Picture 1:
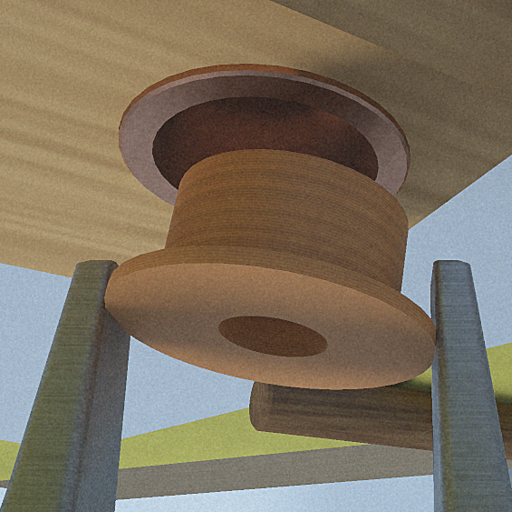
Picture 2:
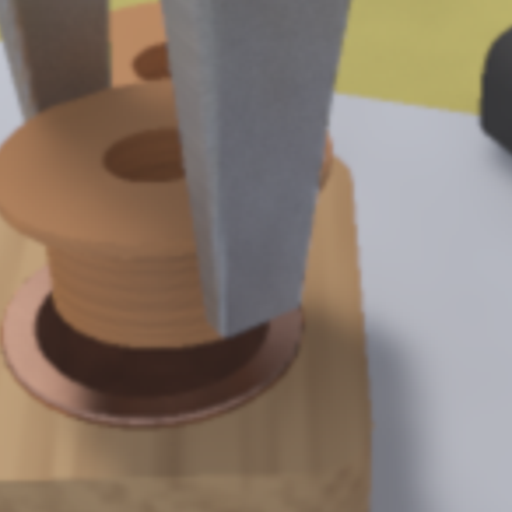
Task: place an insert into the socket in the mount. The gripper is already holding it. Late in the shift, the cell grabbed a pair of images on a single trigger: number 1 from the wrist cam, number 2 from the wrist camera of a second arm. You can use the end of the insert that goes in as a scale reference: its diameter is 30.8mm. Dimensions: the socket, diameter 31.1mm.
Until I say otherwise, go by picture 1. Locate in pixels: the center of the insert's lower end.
(294, 216)

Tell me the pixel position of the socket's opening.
(267, 166)

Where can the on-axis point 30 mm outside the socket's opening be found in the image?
(255, 372)

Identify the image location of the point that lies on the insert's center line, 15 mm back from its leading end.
(276, 319)

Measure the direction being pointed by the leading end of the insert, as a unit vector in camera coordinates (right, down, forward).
[0.12, -0.93, 0.35]

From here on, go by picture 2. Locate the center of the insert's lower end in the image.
(174, 280)

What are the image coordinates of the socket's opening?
(152, 320)

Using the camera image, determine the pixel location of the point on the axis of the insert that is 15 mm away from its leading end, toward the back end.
(161, 173)

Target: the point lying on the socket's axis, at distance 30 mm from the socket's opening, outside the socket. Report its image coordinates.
(135, 122)

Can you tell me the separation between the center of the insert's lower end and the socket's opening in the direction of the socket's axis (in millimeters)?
8.6 mm

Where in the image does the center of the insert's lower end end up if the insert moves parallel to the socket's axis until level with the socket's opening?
(178, 333)

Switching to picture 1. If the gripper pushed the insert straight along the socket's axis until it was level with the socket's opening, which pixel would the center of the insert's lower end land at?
(297, 160)

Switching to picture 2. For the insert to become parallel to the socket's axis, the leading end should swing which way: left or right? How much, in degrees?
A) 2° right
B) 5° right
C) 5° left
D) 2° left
D

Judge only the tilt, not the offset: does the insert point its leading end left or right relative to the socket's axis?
Right

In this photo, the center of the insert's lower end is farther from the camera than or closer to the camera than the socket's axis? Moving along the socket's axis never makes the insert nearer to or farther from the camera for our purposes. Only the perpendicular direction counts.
Closer

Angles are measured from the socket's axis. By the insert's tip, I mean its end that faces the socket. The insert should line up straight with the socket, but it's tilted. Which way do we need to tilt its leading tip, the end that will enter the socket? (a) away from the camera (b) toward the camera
a

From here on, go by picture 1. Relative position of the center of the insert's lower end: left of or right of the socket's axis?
Right

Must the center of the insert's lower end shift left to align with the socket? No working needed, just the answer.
Yes
